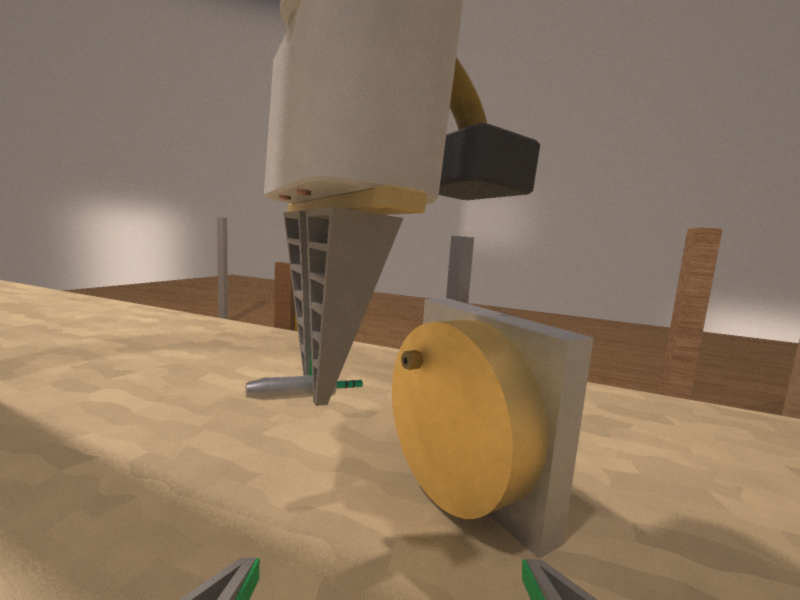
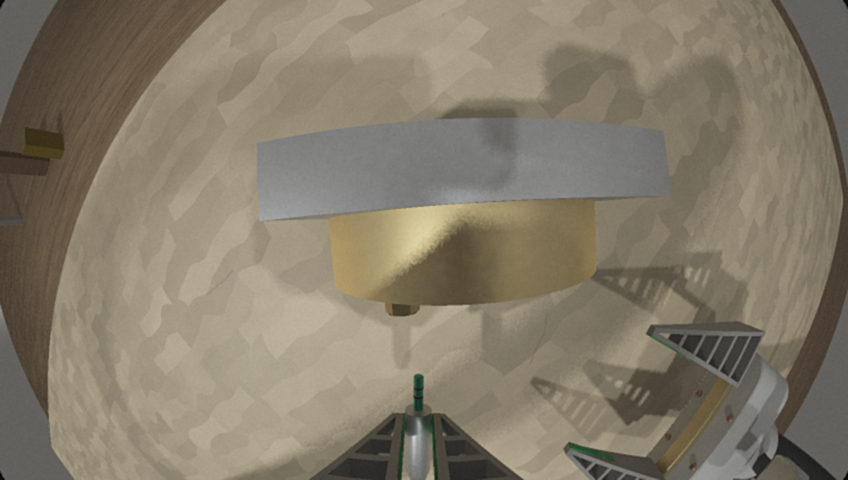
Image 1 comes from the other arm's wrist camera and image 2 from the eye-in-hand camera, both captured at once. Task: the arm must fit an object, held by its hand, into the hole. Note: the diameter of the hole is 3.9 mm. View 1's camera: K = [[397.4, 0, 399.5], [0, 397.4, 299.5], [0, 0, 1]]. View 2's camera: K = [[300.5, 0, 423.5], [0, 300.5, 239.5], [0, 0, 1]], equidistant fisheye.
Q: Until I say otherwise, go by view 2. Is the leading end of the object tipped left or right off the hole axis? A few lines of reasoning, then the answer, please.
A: Leading end at [418, 375]
30 mm back along its center line: [418, 443]
If it were straight, that would be at [425, 440]
The difference has a component of 7.4 px left
At about 2.71 px/mm, that's 7.4 / 2.71 = 2.7 mm
Its tail end leans asin(2.7 / 30) = 5° that way, so its leading end points right
Answer: Right

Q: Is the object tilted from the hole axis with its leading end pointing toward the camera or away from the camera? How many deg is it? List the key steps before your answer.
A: Leading end at [418, 375]
30 mm back along its center line: [418, 443]
If it were straight, that would be at [425, 440]
The difference has a component of 3.0 px toward the camera
At about 1.7 px/mm, that's 3.0 / 1.7 = 1.8 mm
Its tail end leans asin(1.8 / 30) = 3° that way, so its leading end points away from the camera
Answer: 3° away

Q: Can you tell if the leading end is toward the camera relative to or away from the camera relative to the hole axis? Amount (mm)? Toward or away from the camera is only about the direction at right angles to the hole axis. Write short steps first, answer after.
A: View 2: leading end at [418, 375], hole at [402, 311]
View 1: leading end at [362, 383], hole at [405, 360]
Let g be the gap along the axis, d the offset away from view 2's camera, and s the offset to the right in view 2
s ≈ 2.9 mm
In view 2 it looks 21.9 mm out along the axis: 0.95 g - 0.3 d + 0.01 s = 21.9
In view 1 it looks 7.6 mm across the axis (down is positive): 0.91 d + 0.42 s = 7.6
Solving: g = 25.2 mm, d = 7.0 mm
Answer: 7.0 mm away
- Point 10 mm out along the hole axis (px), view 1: [388, 363]
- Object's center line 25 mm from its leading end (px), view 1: [308, 386]
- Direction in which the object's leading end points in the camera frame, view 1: [0.88, 0.04, 0.46]
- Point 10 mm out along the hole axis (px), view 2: [406, 343]
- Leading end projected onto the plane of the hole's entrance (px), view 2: [412, 304]
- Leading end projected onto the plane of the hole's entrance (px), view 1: [407, 376]

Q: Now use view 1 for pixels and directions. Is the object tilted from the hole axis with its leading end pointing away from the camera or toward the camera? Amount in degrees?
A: 3° toward

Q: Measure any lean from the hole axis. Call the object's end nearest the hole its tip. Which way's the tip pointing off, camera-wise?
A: Toward the camera.
